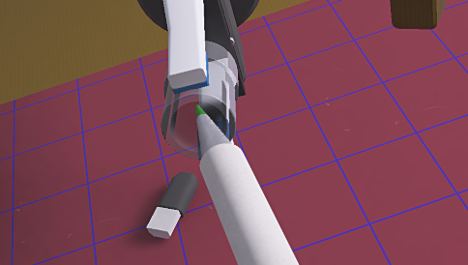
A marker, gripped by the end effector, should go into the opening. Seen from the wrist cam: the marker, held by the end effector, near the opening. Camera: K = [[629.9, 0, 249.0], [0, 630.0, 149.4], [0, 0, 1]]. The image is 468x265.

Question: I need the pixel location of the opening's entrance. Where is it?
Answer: (198, 127)
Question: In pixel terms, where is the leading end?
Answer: (197, 106)
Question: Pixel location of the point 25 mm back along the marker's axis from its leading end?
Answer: (216, 150)
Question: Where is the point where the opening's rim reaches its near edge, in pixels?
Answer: (200, 101)
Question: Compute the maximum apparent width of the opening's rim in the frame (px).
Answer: 57
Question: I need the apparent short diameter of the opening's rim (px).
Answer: 50
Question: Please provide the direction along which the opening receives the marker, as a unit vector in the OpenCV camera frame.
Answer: [-0.04, -0.49, 0.87]
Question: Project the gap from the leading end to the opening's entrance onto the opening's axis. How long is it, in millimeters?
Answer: 12.1 mm
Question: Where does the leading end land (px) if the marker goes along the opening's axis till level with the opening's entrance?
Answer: (198, 91)
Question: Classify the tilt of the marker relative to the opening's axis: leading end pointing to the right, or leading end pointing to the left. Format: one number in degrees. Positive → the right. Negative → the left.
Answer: -16
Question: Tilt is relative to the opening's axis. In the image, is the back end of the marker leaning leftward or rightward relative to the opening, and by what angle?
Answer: Rightward, 16°
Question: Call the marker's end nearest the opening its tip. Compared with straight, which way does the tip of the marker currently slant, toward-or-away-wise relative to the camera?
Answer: Toward the camera
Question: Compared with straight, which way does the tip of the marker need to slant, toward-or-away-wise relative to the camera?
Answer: Away from the camera
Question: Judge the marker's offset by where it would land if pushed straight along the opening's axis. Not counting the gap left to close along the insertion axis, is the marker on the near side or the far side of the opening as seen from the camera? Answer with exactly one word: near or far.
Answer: near
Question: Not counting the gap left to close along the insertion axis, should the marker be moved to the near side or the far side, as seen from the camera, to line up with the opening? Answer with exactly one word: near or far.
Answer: far
